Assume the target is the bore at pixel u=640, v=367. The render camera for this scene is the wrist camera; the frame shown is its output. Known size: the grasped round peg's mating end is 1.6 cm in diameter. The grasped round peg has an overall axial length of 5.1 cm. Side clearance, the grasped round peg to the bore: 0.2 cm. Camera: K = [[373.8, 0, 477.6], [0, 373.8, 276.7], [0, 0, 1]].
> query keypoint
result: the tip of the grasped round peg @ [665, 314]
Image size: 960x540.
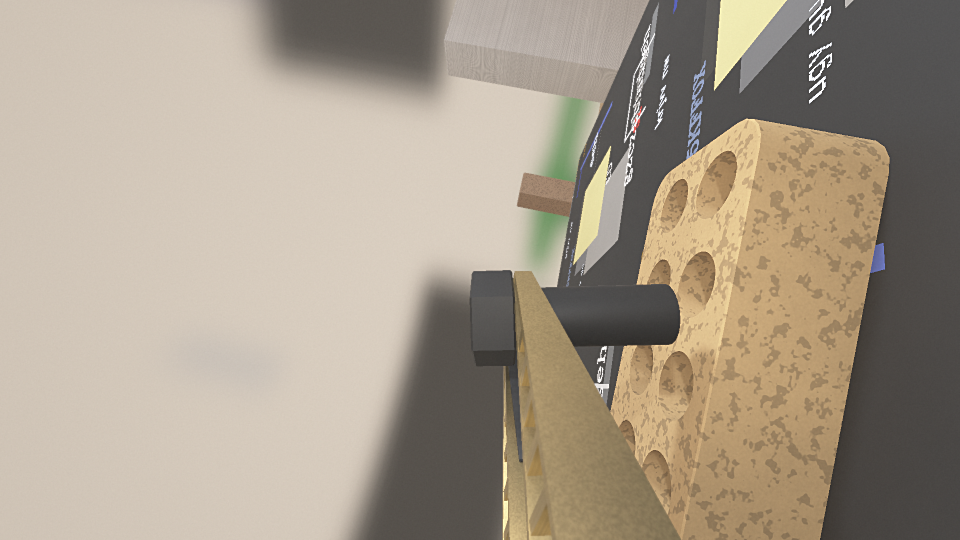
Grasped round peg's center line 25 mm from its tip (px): [569, 316]
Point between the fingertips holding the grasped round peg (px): [516, 310]
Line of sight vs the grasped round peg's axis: 67°
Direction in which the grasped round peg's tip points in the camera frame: [1.00, -0.03, -0.05]
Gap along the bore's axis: 11.5 mm
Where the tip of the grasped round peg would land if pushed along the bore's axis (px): [709, 323]
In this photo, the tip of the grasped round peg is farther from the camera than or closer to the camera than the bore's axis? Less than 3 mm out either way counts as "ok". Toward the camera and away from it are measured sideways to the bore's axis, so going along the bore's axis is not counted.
Closer
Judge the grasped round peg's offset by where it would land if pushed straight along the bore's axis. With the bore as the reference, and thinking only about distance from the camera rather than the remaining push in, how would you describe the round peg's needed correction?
Further from the camera
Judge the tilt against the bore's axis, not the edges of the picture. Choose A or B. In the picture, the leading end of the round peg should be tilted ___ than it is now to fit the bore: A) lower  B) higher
A
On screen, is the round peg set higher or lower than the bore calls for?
higher
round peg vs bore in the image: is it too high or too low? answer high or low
high
